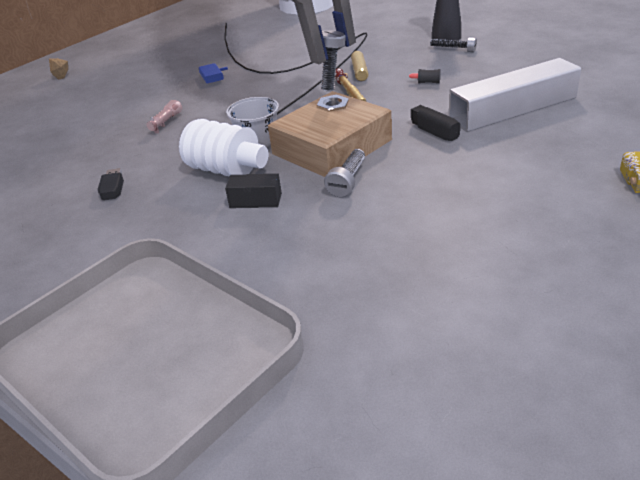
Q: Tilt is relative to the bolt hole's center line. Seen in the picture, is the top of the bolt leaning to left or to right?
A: right

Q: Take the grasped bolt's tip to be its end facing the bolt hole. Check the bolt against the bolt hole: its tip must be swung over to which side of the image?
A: Right

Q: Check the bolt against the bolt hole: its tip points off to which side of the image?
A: Left

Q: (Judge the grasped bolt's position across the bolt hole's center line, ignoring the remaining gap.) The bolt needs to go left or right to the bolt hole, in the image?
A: Right

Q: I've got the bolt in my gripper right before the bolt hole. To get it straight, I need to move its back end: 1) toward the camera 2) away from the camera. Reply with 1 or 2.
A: 1
